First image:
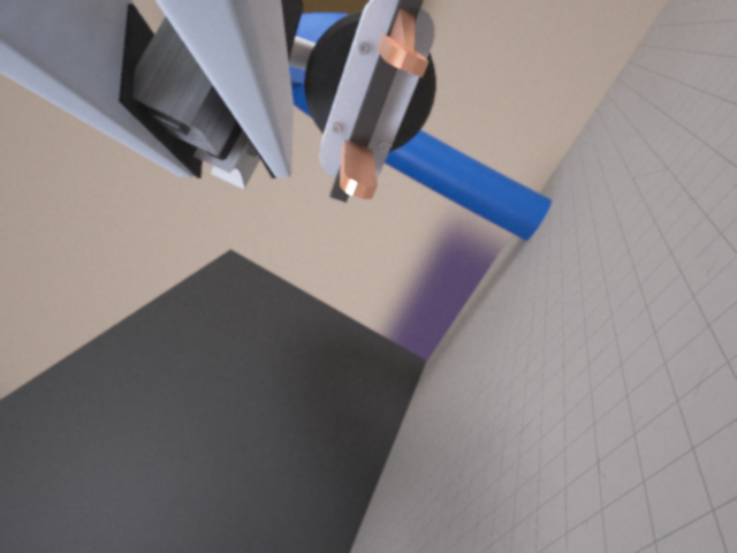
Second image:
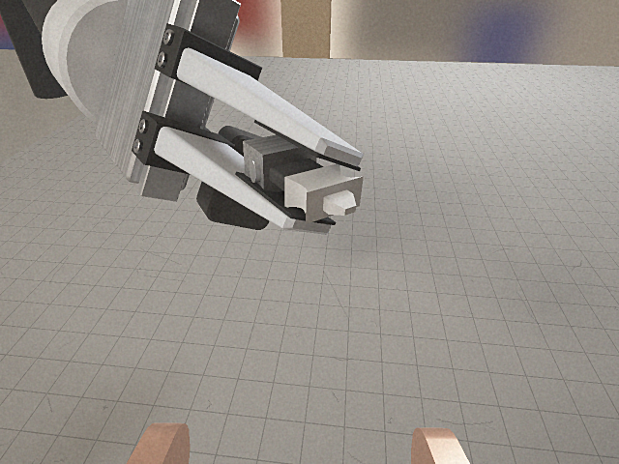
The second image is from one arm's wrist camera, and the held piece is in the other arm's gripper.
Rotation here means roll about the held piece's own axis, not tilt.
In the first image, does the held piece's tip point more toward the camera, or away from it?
Away
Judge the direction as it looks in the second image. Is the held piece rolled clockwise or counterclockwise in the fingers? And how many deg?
Counterclockwise, 25.9 deg
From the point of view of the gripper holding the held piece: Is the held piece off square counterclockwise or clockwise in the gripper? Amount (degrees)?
Clockwise, 25.9 deg
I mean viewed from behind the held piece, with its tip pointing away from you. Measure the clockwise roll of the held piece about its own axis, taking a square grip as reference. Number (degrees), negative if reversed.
25.9
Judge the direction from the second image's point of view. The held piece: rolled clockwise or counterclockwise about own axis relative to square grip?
Counterclockwise
